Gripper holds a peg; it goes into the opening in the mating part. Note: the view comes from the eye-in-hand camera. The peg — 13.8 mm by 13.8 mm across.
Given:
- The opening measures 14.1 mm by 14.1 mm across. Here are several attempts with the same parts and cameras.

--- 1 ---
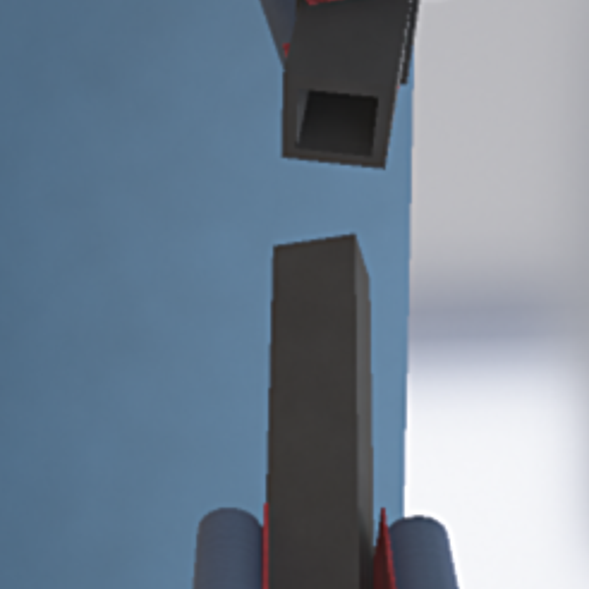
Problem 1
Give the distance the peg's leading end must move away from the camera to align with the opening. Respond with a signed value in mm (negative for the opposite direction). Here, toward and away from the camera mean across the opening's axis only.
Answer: -3
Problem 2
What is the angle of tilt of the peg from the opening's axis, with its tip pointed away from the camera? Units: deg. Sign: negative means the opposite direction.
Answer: -4
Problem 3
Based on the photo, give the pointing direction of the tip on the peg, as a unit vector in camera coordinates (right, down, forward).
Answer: [0.05, -0.92, 0.39]

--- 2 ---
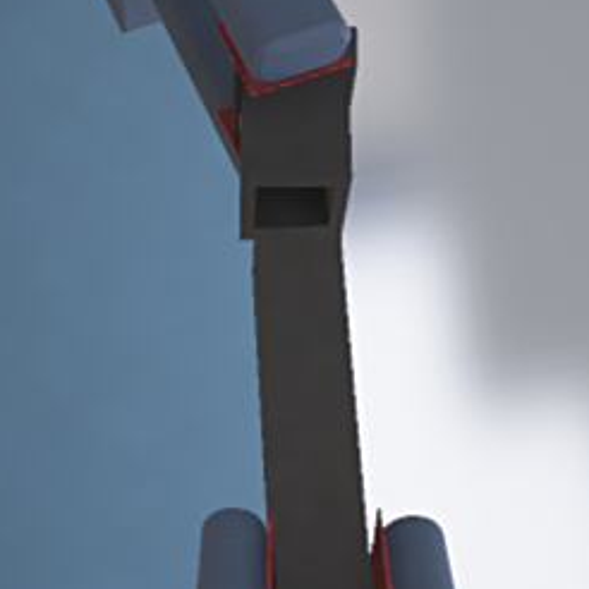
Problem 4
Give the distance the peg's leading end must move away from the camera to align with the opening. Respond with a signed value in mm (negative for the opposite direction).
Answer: 13
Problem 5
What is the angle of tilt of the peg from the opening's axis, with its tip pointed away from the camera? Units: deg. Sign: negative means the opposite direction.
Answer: -4
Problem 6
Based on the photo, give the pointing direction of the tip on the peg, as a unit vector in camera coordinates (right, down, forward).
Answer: [-0.04, -0.95, 0.31]

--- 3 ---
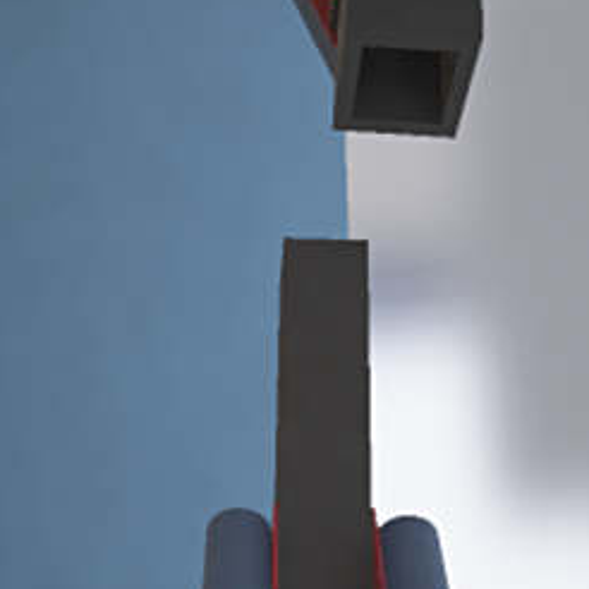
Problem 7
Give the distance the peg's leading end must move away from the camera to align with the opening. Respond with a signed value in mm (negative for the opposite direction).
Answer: -26
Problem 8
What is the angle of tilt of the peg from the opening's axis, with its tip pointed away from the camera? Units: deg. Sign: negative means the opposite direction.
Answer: -4
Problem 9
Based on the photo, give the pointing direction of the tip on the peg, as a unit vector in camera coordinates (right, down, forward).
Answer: [0.05, -0.92, 0.39]

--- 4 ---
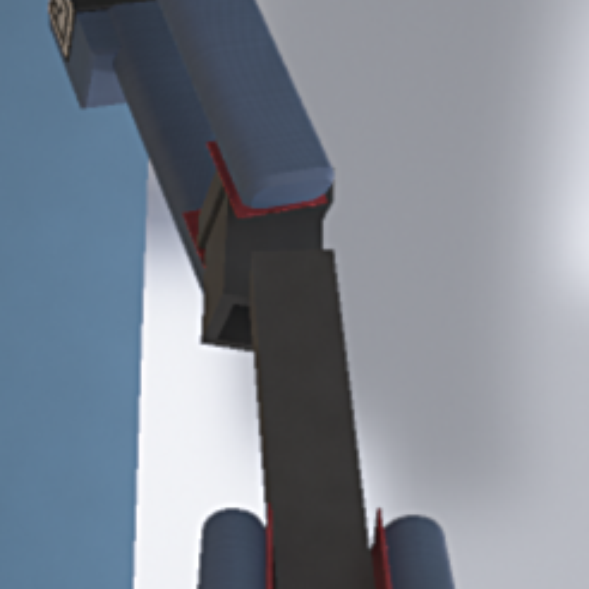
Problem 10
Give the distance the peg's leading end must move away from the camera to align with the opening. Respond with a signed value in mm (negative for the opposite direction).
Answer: 24
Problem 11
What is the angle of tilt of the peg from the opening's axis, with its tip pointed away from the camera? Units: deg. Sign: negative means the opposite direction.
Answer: 4
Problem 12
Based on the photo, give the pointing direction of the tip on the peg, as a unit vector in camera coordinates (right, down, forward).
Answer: [-0.04, -0.88, 0.47]

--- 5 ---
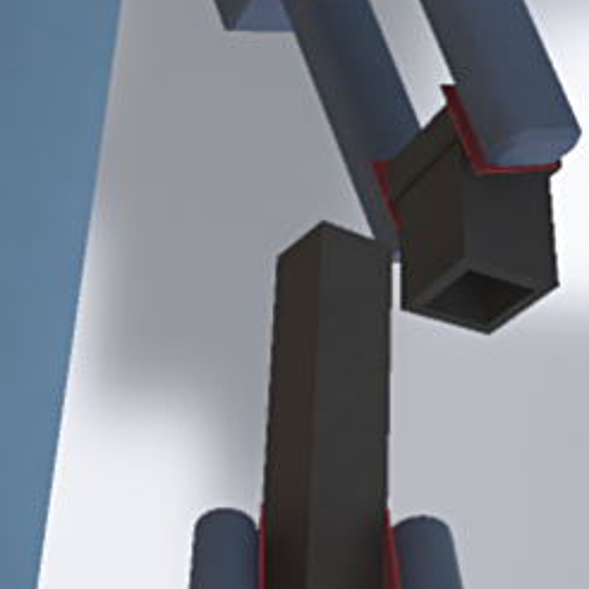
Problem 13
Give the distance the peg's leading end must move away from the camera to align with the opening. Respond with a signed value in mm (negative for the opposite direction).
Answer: 18
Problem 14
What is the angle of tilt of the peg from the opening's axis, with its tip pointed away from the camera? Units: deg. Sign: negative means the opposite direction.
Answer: -3
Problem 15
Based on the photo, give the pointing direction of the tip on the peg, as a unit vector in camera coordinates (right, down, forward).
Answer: [0.07, -0.95, 0.32]

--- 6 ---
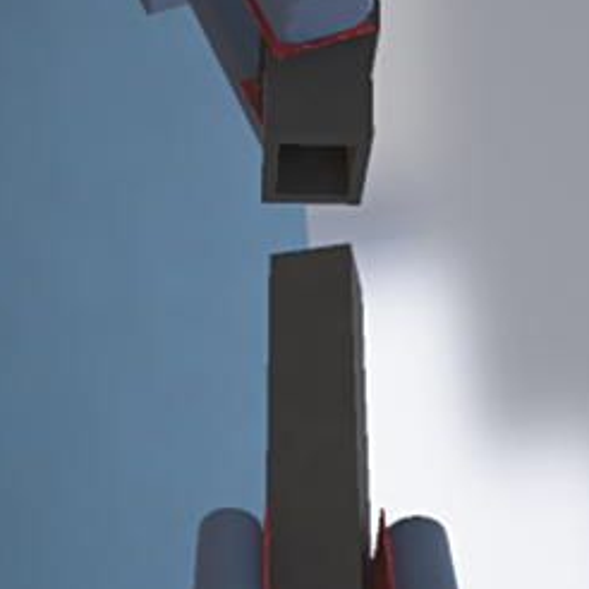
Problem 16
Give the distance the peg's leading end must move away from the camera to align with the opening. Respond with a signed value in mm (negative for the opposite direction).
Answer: 5
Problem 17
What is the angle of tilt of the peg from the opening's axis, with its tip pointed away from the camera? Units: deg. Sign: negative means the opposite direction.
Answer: 3
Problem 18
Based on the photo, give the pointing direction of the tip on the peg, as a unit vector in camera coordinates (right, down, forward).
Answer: [0.04, -0.89, 0.45]

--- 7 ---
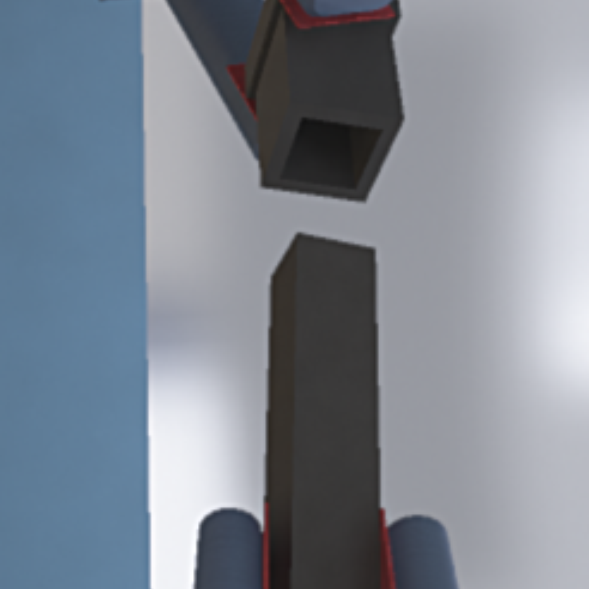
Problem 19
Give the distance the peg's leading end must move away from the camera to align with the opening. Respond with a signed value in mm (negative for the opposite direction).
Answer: -7
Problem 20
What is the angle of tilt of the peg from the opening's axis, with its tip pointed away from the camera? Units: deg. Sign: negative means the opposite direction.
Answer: -6
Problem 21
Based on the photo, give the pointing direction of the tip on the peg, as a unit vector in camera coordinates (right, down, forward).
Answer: [0.05, -0.92, 0.39]

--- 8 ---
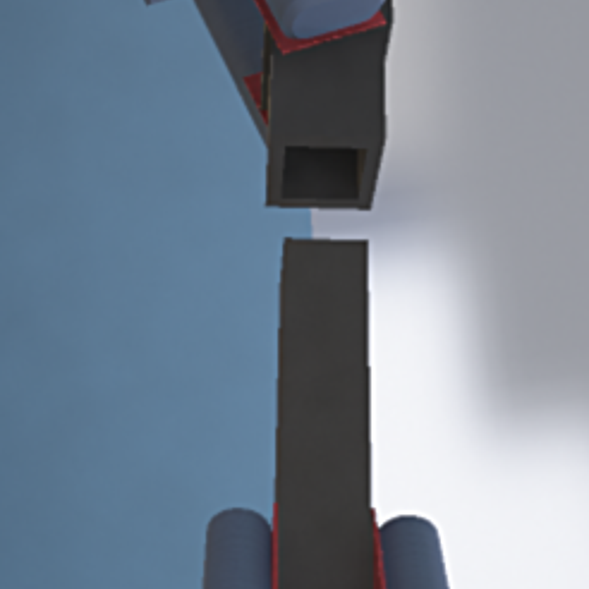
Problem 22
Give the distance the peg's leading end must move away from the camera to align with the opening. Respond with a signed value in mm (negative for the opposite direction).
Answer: 0
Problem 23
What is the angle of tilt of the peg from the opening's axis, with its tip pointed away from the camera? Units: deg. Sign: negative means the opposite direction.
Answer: 0
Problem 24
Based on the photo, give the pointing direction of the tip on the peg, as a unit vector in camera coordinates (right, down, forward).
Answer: [0.05, -0.92, 0.39]
